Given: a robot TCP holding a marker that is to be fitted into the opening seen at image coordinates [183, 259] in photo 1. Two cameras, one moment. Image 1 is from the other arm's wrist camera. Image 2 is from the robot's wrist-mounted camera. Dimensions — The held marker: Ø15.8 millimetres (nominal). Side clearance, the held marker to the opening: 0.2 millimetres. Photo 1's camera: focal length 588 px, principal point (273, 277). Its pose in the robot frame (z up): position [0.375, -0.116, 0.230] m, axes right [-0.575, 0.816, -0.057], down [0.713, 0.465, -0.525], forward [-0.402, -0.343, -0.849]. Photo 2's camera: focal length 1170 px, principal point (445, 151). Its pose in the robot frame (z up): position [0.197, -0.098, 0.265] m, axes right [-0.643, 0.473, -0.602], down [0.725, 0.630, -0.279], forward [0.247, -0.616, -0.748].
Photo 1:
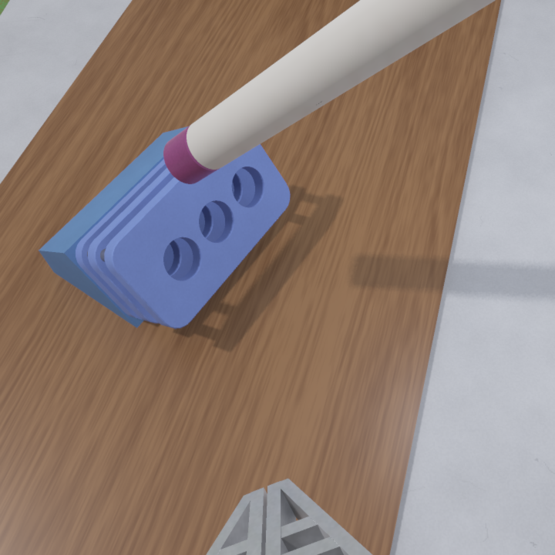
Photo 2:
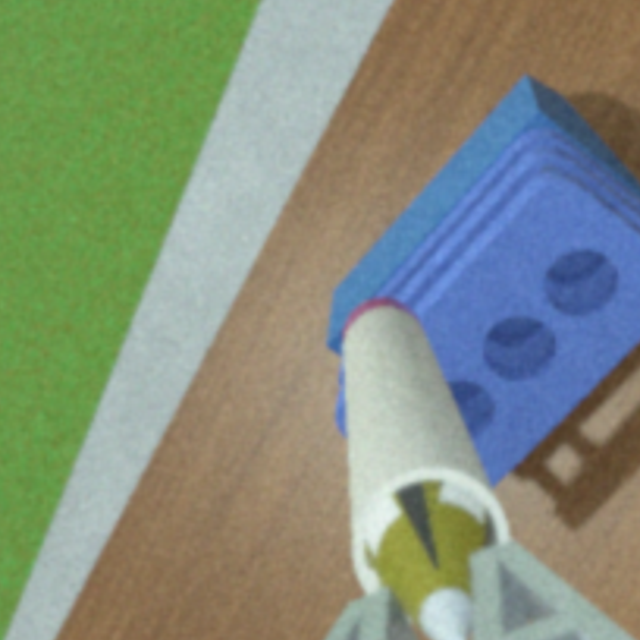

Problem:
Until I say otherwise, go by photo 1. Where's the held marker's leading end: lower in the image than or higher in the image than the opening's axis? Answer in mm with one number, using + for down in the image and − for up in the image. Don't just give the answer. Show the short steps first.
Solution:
Leading end at (182, 162), opening at (183, 259)
Gap along the axis ≈ 21.0 mm
Pushed straight in, it lands at (152, 167)
Its miss has a component of 92.8 px up in the image
Scale that way ≈ 2.78 px/mm
Offset = 92.8 / 2.78 = 33.4 mm
So: -33.4

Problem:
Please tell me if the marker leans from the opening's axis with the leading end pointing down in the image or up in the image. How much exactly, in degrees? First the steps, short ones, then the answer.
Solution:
Leading end at (182, 162)
50 mm back along its center line: (289, 90)
If it were straight, that would be at (280, 146)
The difference has a component of 59.0 px up in the image
At about 3.9 px/mm, that's 59.0 / 3.9 = 15.1 mm
Its tail end leans asin(15.1 / 50) = 18° that way, so its leading end points down in the image
So: Down, 18°

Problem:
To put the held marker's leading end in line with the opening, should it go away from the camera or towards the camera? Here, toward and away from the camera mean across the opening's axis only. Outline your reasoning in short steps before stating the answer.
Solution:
Photo 1: leading end at (182, 162), opening at (183, 259)
Photo 2: leading end at (382, 336), opening at (459, 411)
Let g be the gap along the axis, d the offset away from photo 1's camera, and s the offset downward in photo 1
s ≈ -33.3 mm
In photo 1 it looks -2.8 mm out along the axis: 0.5 g + 0.85 d + 0.13 s = -2.8
In photo 2 it looks -15.6 mm out along the axis: 0.54 g - 0.09 d + 0.84 s = -15.6
Solving: g = 21.1 mm, d = -10.6 mm
So: Away

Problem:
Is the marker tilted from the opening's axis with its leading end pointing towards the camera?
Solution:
Yes

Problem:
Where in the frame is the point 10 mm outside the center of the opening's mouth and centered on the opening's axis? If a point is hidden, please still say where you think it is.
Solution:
(197, 260)

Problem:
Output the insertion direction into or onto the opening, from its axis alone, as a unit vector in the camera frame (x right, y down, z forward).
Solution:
[-0.63, -0.07, 0.78]

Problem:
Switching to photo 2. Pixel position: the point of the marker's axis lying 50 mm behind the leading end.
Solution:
(396, 395)

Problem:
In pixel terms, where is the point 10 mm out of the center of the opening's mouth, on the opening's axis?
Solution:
(461, 437)

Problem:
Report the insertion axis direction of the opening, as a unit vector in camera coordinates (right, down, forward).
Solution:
[-0.03, -0.35, 0.94]

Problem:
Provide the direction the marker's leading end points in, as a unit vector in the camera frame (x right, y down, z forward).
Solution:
[-0.10, -0.03, 0.99]

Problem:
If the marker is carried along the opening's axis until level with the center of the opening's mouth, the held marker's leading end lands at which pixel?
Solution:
(384, 287)
